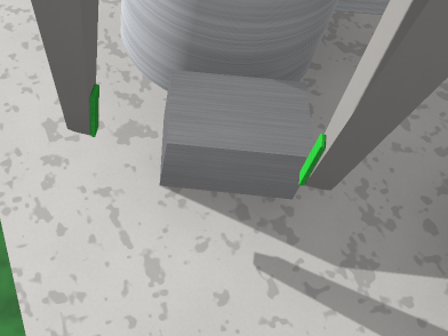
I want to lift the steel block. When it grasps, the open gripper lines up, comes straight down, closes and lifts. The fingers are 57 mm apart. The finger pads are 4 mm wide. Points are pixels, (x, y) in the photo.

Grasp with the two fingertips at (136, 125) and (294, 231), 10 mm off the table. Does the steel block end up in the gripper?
No.
